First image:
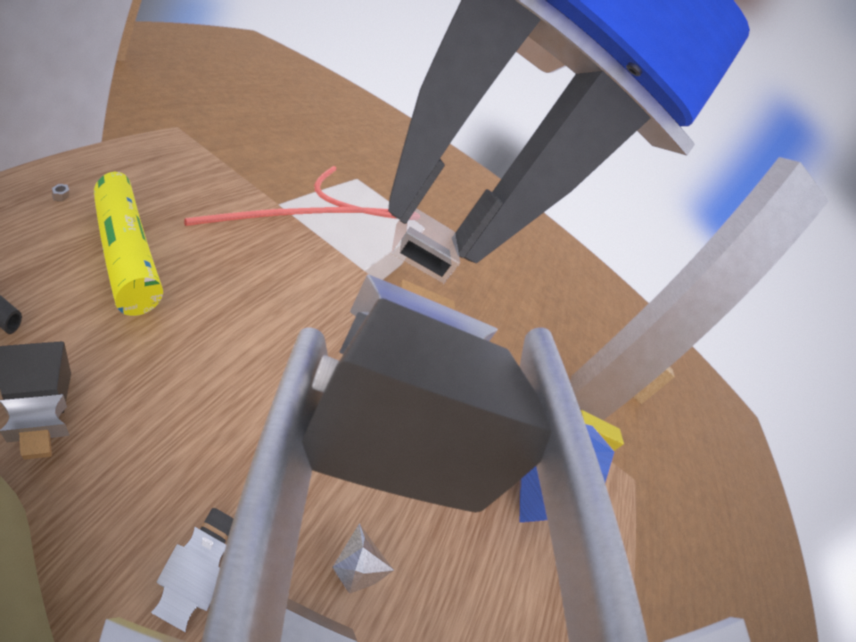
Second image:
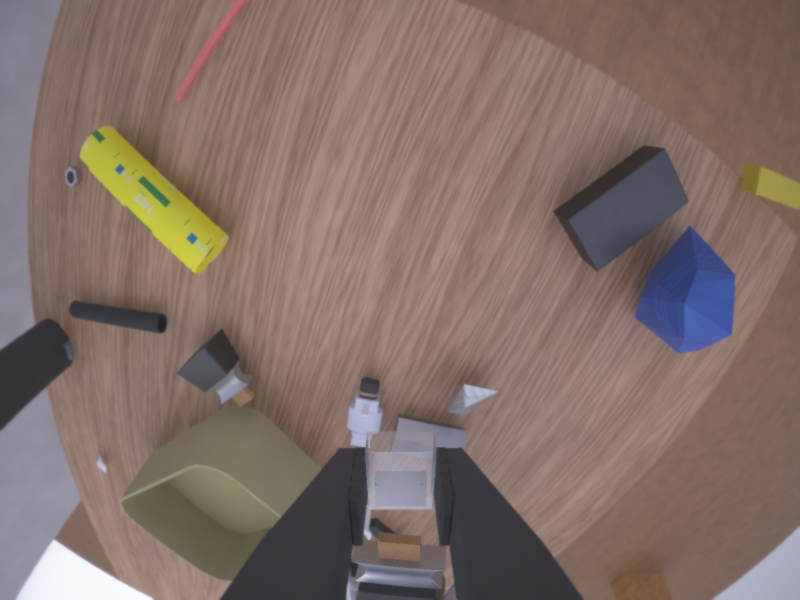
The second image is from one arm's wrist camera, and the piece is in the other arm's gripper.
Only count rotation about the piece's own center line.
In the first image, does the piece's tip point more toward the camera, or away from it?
away
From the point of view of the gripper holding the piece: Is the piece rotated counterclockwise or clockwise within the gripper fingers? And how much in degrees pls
26° clockwise
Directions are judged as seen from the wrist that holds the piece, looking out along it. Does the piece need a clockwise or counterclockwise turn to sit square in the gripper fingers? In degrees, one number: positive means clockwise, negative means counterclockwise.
-26
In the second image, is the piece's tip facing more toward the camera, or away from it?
toward
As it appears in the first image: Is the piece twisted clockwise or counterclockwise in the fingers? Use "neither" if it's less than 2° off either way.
clockwise
